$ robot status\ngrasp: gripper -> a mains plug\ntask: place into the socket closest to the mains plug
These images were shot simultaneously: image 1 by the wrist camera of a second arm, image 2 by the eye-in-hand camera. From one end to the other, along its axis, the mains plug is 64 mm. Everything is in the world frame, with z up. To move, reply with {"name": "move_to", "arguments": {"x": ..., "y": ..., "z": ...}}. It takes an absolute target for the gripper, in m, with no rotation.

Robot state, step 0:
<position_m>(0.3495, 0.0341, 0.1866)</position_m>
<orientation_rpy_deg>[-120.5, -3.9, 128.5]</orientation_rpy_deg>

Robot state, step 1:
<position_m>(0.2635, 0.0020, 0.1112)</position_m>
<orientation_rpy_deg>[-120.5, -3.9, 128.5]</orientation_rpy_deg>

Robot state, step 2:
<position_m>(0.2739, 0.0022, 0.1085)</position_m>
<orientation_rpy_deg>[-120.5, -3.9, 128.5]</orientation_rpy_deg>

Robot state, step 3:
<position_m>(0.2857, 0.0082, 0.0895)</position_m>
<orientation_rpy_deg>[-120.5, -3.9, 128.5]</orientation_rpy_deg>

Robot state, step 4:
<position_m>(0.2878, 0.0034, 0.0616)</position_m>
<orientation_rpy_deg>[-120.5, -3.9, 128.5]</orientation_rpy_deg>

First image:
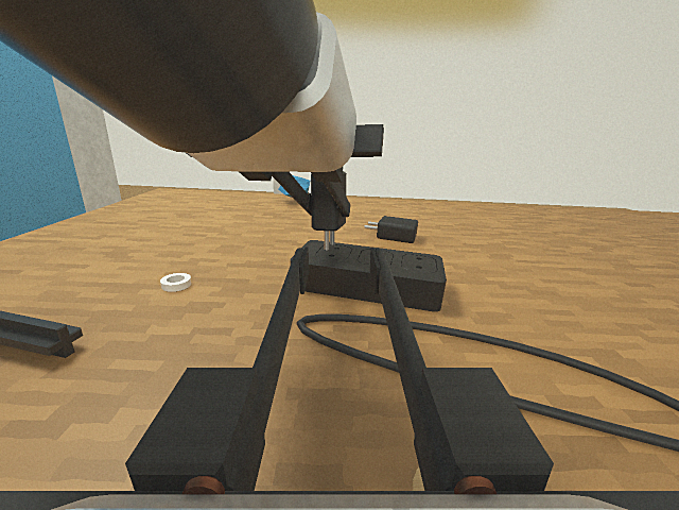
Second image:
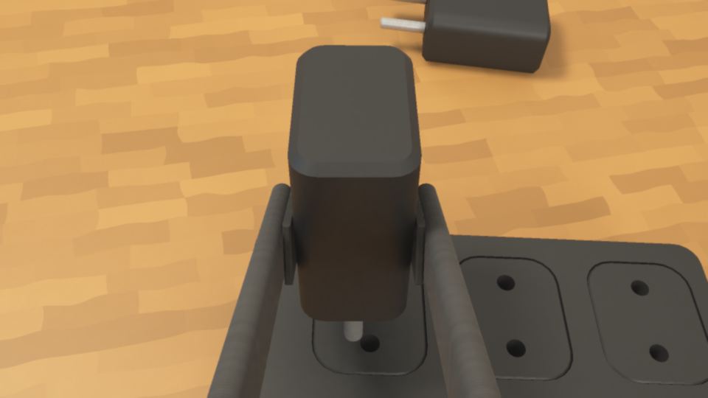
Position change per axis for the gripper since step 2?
(0.0139, 0.0012, -0.0469)

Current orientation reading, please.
[-120.5, -3.9, 128.5]

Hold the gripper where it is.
{"name": "move_to", "arguments": {"x": 0.2878, "y": 0.0034, "z": 0.0616}}
